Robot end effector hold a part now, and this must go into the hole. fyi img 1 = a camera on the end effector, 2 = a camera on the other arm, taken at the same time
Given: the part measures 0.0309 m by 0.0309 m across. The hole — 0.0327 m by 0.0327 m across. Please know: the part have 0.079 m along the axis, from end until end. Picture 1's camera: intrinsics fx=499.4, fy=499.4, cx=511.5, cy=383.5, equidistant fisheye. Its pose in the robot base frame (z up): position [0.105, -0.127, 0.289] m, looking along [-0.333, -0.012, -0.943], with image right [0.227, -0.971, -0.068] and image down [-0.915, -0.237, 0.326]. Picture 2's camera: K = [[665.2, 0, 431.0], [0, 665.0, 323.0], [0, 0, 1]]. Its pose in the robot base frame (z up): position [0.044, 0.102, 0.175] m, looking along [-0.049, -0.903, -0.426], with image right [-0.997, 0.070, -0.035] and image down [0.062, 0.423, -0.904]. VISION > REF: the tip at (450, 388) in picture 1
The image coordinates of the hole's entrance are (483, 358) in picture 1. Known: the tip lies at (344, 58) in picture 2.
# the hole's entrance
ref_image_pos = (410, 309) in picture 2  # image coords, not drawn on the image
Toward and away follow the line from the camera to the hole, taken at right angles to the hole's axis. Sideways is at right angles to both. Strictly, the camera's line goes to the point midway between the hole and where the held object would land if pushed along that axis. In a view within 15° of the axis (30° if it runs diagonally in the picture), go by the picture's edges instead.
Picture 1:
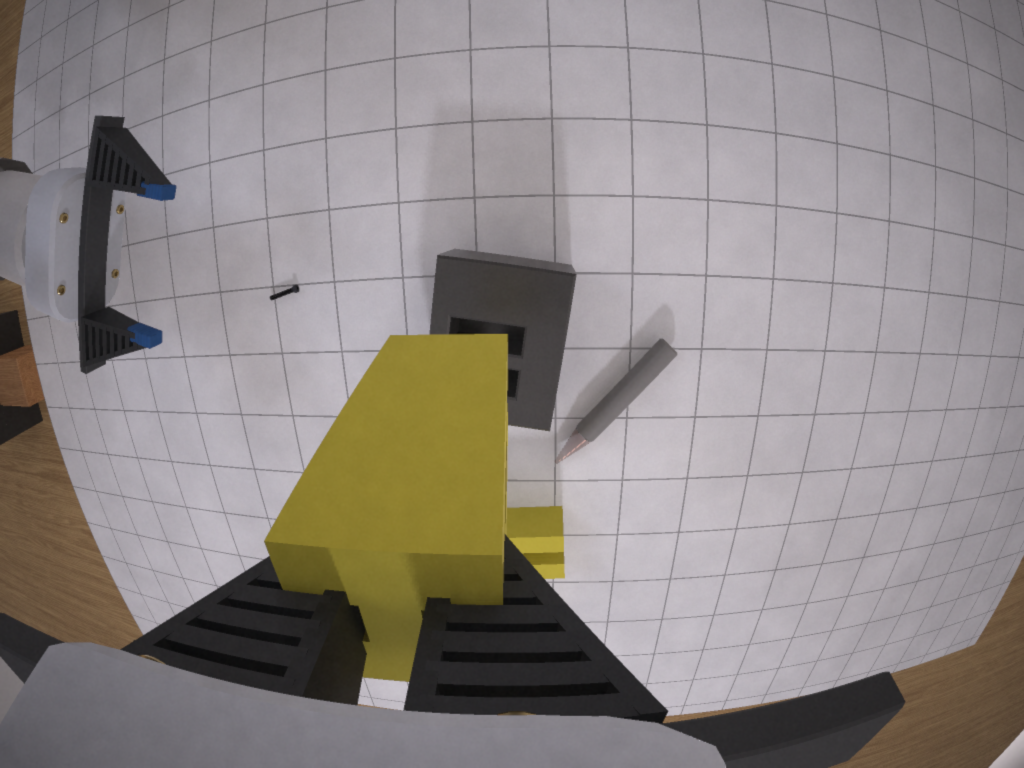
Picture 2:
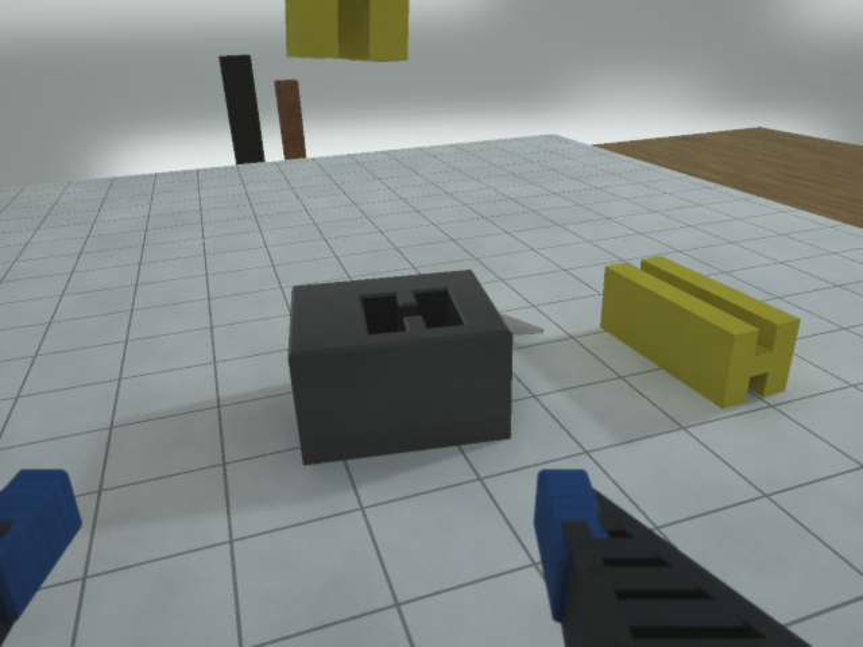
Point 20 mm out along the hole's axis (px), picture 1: (476, 372)
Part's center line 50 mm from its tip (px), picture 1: (422, 504)
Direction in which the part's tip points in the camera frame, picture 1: [0.00, -0.42, 0.91]
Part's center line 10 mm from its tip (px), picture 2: (344, 22)
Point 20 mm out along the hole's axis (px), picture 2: (407, 255)
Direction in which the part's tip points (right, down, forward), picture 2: [-0.04, 0.94, 0.34]
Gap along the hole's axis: 83.9 mm
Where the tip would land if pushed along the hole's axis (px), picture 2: (365, 314)
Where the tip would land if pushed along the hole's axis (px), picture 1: (486, 323)
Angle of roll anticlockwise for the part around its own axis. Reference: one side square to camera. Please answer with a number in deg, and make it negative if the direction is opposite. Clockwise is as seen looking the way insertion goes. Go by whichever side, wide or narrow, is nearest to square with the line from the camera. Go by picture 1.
16
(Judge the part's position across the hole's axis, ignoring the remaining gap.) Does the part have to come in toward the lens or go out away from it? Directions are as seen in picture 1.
out
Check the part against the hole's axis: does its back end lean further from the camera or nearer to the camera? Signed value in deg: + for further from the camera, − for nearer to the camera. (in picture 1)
4
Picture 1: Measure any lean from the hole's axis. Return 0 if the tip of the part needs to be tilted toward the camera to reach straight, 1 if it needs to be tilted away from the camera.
1
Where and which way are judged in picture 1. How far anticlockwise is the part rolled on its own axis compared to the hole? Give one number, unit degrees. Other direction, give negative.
7
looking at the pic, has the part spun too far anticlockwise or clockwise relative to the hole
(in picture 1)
anticlockwise
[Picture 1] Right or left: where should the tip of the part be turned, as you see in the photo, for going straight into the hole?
right
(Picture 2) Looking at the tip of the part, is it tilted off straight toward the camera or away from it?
Toward
